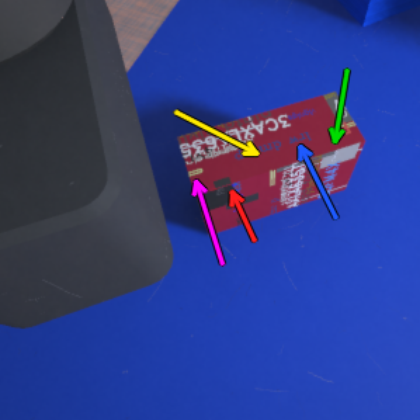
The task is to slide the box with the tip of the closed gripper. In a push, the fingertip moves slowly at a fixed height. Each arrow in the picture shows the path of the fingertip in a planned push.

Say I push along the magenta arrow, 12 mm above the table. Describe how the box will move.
It slides, and turns clockwise by about 40° (seen from above).

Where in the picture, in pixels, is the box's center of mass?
(270, 166)

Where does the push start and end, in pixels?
From (222, 263) to (196, 181)
